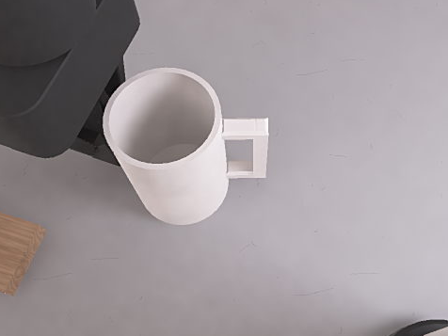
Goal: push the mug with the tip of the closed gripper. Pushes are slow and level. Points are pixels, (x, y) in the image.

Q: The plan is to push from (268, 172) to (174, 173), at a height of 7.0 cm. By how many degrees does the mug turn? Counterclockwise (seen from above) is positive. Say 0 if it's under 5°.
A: -31
